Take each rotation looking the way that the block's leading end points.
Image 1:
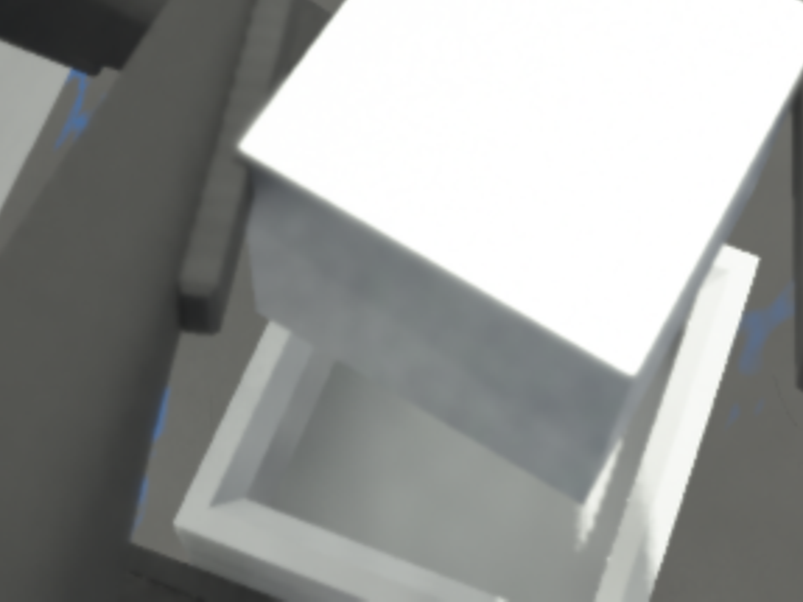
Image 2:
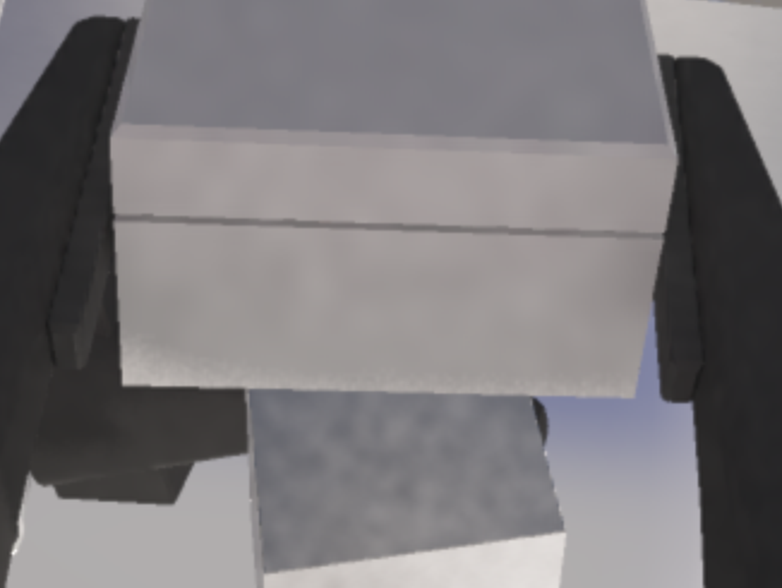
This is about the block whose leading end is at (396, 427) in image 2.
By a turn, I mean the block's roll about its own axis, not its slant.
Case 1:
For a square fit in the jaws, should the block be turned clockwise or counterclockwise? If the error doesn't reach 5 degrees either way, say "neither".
Counterclockwise
